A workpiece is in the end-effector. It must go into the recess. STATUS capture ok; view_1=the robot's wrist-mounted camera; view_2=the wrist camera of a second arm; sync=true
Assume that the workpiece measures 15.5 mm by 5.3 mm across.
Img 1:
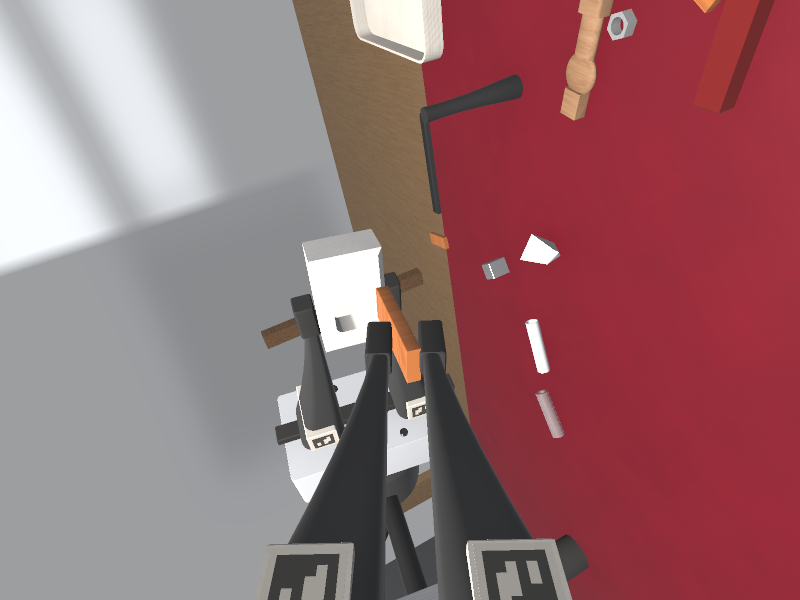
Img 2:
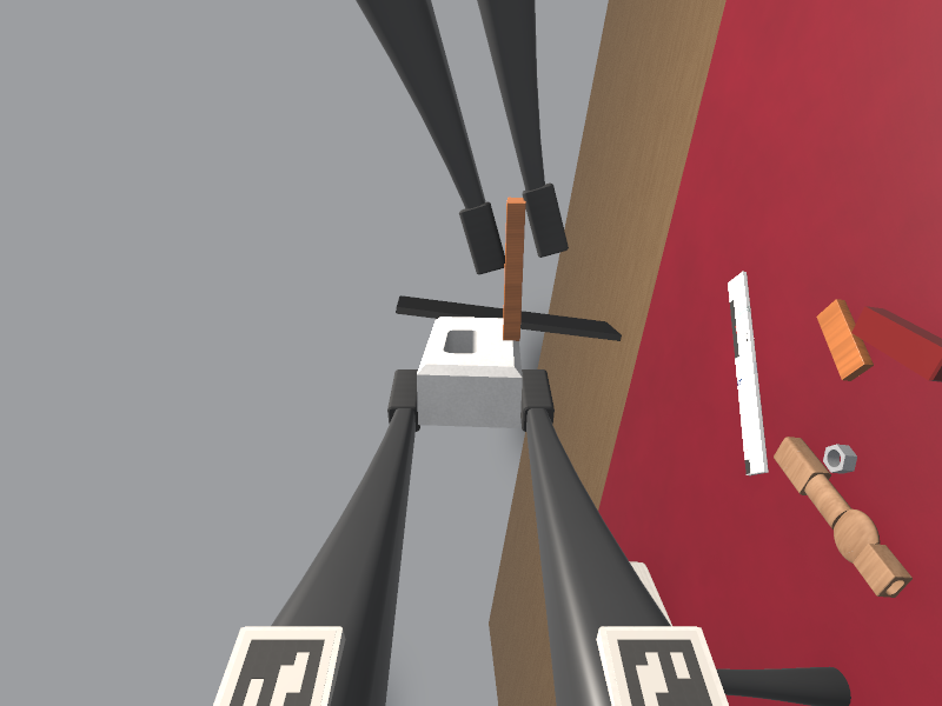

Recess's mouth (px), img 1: (346, 312)
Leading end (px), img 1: (382, 301)
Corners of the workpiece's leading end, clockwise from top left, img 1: (375, 287), (388, 285), (389, 315), (377, 317)
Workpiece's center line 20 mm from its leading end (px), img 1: (396, 330)
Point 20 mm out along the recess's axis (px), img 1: (357, 342)
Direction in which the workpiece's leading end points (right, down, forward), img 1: [-0.30, -0.56, 0.77]
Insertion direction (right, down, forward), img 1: [-0.31, -0.56, 0.77]
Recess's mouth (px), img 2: (462, 341)
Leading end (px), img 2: (511, 332)
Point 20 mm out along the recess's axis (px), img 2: (462, 279)
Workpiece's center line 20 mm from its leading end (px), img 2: (513, 270)
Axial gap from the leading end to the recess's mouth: 0.24 cm
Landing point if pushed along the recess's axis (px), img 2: (511, 339)
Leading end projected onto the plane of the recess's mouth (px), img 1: (381, 298)
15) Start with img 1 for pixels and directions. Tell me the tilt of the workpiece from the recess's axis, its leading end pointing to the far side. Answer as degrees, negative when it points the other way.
0.4
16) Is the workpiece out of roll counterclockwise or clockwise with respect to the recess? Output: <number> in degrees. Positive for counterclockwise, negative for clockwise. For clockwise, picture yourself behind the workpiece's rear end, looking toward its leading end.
-2.0
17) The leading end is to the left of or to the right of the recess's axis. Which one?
Right
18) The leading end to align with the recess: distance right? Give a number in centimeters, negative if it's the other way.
-1.57
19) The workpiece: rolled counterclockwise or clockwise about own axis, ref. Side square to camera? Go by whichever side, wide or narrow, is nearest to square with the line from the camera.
Clockwise
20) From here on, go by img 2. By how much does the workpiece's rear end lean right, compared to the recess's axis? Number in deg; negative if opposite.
-0.3
